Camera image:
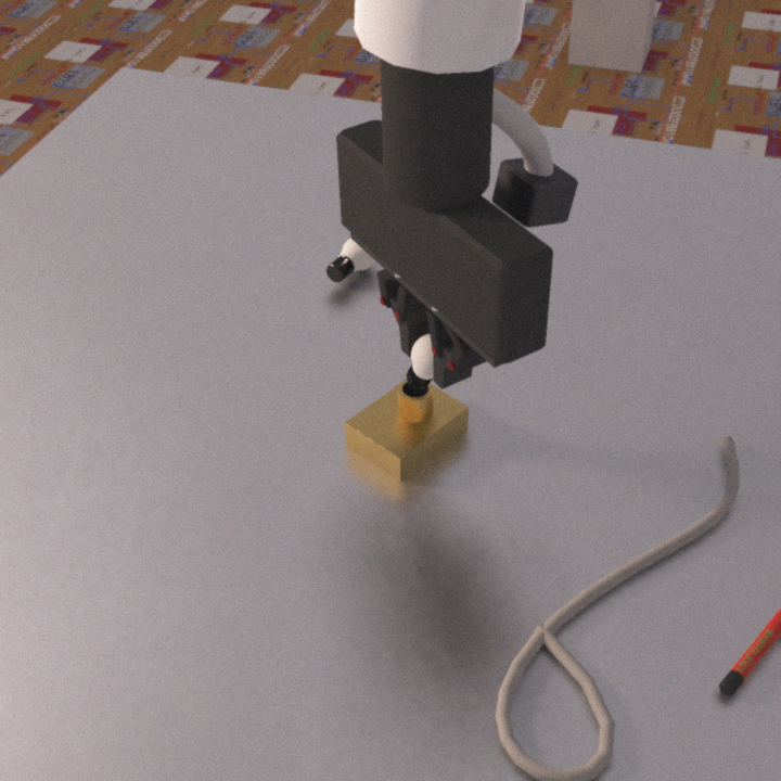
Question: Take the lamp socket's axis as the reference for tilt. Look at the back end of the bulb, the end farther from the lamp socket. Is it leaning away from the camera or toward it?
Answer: Toward it
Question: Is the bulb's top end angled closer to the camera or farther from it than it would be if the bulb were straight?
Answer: It's angled closer to the camera.
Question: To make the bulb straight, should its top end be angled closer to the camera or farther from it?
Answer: It should be angled farther from the camera.
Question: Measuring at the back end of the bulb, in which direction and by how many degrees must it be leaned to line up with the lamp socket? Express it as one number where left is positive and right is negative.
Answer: +17°
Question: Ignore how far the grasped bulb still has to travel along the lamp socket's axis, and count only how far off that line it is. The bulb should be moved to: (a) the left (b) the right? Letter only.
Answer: a
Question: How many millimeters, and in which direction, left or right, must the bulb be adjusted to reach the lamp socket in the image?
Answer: 1.3 mm, left
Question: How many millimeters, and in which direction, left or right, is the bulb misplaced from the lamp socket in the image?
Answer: 1.3 mm, right
